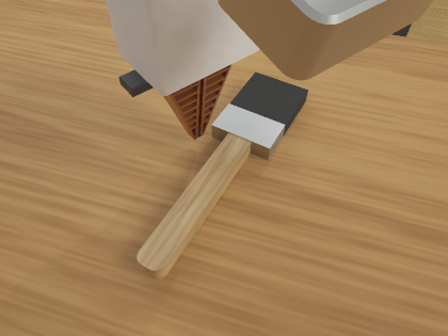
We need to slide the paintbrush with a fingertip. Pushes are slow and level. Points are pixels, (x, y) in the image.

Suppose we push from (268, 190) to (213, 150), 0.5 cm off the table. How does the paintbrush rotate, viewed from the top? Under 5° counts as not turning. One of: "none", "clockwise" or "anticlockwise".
clockwise
